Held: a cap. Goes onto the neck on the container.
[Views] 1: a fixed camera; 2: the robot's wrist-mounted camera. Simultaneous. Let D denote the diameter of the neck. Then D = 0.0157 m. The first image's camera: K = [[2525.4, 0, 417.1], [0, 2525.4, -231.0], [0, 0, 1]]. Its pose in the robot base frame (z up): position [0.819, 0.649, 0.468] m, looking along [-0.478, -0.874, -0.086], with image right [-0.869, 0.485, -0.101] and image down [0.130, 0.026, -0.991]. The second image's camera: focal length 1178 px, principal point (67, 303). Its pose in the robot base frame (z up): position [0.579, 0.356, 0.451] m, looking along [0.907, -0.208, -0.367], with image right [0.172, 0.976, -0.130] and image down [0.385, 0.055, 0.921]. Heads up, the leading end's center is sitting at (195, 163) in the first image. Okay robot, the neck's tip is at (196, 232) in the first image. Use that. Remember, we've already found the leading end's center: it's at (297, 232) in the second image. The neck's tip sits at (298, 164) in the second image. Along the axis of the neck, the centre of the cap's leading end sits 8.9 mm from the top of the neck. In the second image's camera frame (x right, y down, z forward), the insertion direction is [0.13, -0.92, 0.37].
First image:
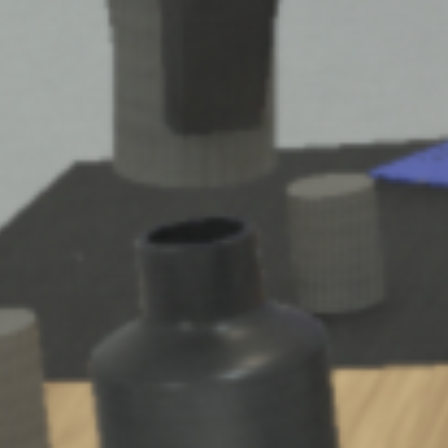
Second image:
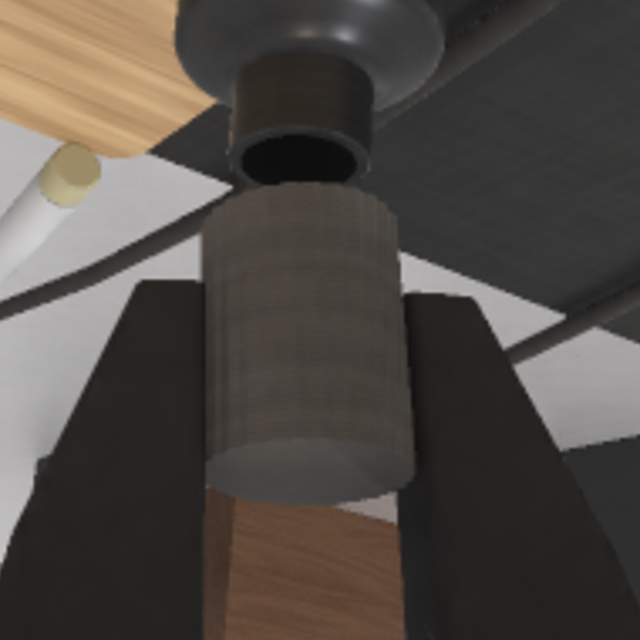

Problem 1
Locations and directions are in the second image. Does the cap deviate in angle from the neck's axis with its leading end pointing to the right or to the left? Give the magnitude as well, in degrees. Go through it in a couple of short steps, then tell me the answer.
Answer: Leading end at (297, 232)
20 mm back along its center line: (303, 405)
If it were straight, that would be at (285, 409)
The difference has a component of 17.4 px to the right
At about 10.06 px/mm, that's 17.4 / 10.06 = 1.7 mm
Its rear end leans asin(1.7 / 20) = 5° that way, so its leading end points to the left
Answer: left, 5°
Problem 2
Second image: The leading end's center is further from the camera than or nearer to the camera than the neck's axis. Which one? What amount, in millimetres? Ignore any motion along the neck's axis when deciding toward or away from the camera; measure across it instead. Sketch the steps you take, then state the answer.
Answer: The second image: leading end at (297, 232), neck at (298, 164)
The first image: leading end at (195, 163), neck at (196, 232)
Let g be the gap along the axis, d the offset away from the second image's camera, and s the offset to the right in the second image
s ≈ 0.4 mm
In the second image it looks 7.3 mm out along the axis: 0.87 g + 0.49 d = 7.3
In the first image it looks 0.9 mm across the axis (right is positive): -0.93 d + 0.36 s = 0.9
Solving: g = 8.8 mm, d = -0.8 mm
Answer: nearer, 0.8 mm
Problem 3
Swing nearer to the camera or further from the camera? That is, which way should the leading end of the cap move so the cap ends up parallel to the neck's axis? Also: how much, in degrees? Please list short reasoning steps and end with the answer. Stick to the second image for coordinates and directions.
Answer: If it were straight, the cap would be seen about 64° from end-on
It's seen about 60° from end-on
Its rear end leans 64 - 60 = 4° nearer to the camera, so its leading end points further from the camera
Answer: nearer, 4°
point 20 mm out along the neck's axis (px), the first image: (179, 79)
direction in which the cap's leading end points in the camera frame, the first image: [0.00, 0.99, 0.13]
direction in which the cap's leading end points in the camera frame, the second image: [0.05, -0.89, 0.44]
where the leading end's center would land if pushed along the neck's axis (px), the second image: (302, 161)
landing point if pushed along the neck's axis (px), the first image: (203, 231)
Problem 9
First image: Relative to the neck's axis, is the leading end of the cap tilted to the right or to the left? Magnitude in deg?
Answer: left, 5°
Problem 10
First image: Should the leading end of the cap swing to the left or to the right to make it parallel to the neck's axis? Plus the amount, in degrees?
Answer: right, 5°
